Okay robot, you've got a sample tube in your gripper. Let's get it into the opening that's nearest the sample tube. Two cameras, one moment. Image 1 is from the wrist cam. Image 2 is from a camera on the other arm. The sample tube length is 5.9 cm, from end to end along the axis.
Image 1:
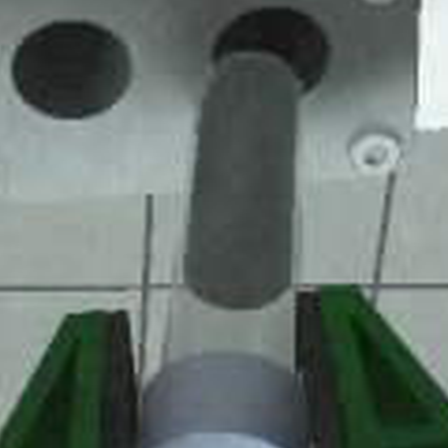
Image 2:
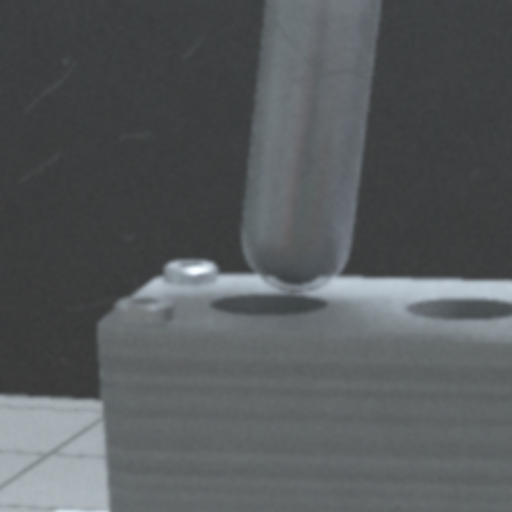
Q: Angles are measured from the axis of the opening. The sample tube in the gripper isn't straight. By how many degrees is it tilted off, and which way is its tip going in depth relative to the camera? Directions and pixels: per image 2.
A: 2°, tip toward the camera
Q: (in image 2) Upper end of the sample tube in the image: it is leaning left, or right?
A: right
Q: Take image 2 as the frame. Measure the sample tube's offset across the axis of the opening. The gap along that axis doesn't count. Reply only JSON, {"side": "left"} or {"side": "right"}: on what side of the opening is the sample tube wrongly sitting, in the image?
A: {"side": "right"}
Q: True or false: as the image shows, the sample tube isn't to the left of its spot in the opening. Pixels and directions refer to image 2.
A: True
